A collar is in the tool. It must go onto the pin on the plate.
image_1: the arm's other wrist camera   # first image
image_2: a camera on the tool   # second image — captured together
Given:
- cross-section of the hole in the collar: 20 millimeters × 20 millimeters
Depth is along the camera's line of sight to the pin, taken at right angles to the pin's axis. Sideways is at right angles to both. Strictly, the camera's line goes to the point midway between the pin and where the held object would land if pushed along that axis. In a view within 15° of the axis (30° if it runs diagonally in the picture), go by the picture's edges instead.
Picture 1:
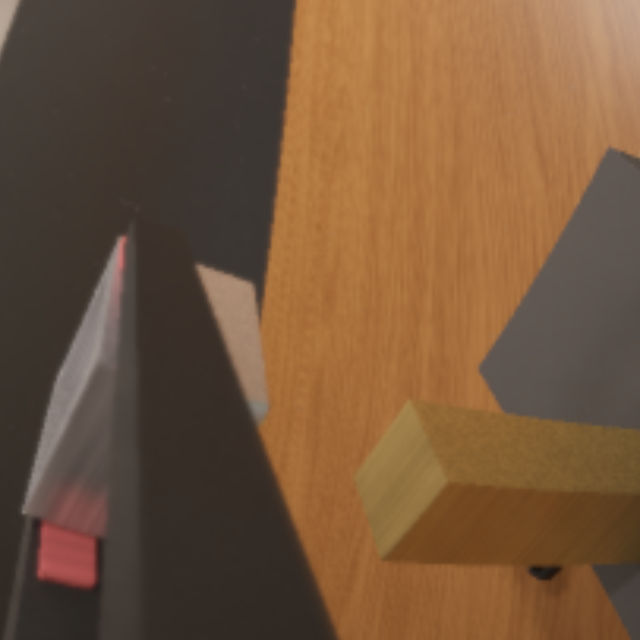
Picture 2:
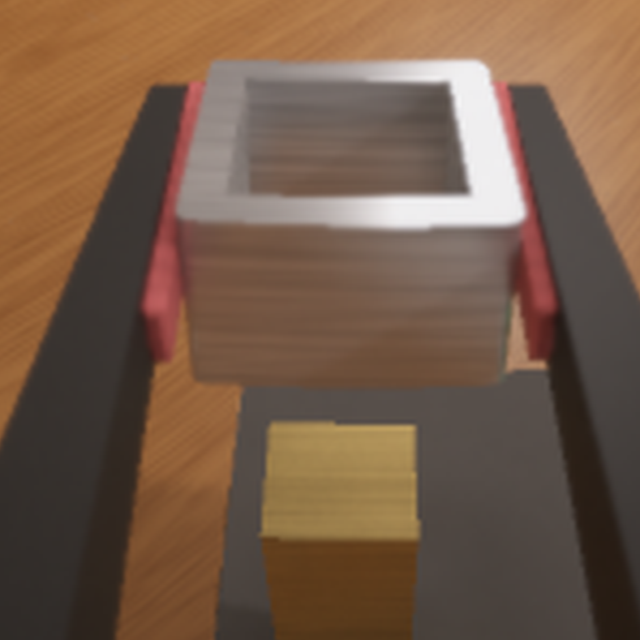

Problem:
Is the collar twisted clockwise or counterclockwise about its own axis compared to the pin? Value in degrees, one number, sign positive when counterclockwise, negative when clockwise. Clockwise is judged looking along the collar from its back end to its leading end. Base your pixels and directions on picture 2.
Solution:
1
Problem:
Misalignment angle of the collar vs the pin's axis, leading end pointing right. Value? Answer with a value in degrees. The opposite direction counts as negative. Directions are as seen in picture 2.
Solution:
-1
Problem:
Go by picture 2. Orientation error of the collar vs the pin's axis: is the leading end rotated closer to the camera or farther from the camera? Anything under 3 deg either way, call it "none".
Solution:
Closer
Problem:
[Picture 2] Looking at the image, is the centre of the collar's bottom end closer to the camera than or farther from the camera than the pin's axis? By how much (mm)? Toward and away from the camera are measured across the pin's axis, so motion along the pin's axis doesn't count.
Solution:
4.9 mm farther
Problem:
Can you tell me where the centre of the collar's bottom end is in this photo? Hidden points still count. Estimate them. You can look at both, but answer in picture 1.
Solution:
(215, 418)
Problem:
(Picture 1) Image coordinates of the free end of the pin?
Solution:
(396, 479)
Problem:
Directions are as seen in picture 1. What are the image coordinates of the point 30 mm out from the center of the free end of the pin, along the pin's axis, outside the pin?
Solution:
(189, 445)
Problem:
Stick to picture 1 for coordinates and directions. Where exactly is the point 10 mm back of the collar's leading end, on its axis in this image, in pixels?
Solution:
(140, 395)
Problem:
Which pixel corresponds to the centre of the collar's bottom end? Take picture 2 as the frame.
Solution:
(347, 293)
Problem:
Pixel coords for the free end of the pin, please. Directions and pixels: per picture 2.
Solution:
(340, 479)
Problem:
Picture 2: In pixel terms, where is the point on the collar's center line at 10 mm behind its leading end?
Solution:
(348, 213)
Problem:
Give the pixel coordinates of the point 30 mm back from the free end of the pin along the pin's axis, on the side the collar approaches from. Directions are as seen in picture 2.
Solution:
(335, 305)
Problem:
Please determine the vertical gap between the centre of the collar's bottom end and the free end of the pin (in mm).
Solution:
26.5
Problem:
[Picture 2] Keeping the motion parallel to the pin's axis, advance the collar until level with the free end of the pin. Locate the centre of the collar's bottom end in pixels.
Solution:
(349, 445)
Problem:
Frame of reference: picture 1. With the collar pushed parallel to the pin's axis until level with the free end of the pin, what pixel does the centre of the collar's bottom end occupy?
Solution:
(390, 450)
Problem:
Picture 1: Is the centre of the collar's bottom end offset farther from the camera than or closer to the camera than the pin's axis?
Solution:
Farther
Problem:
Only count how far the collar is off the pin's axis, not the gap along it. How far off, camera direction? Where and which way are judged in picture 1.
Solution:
3.0 mm too far from the camera.
